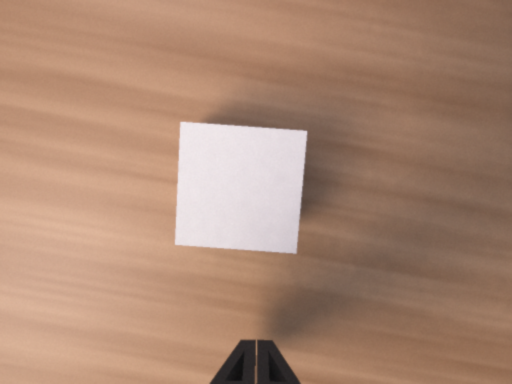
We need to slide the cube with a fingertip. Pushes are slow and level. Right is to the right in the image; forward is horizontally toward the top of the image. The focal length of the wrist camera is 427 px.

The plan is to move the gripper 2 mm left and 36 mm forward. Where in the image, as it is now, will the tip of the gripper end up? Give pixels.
[246, 219]

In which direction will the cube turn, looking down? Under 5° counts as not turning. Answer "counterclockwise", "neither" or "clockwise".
neither

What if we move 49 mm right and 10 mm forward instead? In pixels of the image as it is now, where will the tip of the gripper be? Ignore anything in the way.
[456, 320]

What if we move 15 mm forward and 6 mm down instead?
[255, 292]
